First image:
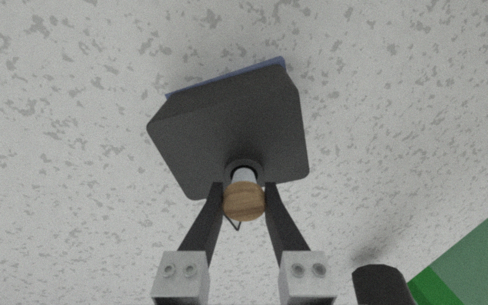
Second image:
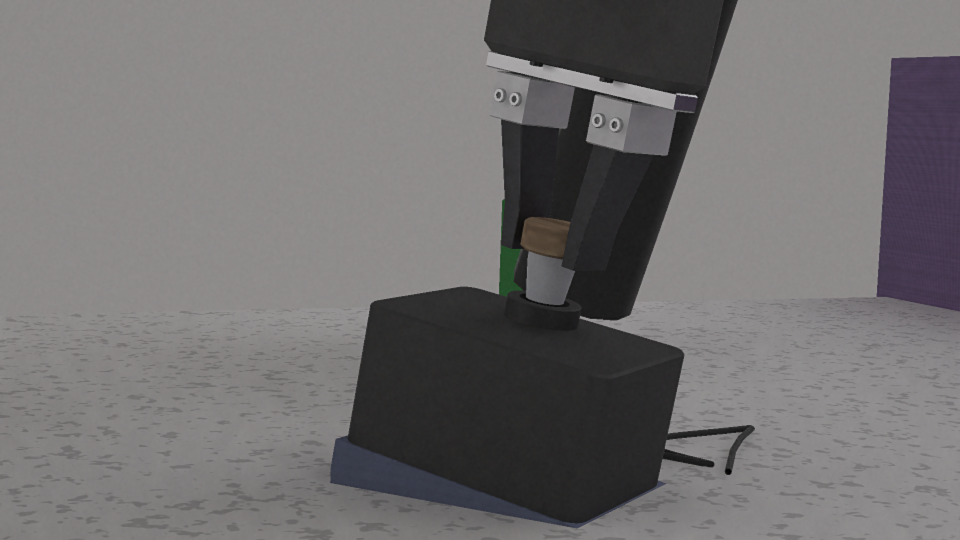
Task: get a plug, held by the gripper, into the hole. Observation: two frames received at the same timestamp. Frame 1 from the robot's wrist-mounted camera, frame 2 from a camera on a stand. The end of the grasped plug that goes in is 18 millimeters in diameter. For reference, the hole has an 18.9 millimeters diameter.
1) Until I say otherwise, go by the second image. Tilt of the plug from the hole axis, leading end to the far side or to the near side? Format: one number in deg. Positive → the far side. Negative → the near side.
0
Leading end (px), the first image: (243, 176)
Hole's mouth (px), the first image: (243, 175)
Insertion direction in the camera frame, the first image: [0.00, -0.56, 0.83]
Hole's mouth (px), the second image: (544, 300)
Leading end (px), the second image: (544, 299)
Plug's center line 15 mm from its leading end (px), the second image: (552, 260)
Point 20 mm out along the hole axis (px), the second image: (554, 247)
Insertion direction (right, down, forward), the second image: [-0.18, 0.97, 0.18]
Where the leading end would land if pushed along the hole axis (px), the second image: (544, 300)
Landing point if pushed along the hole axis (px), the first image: (243, 175)
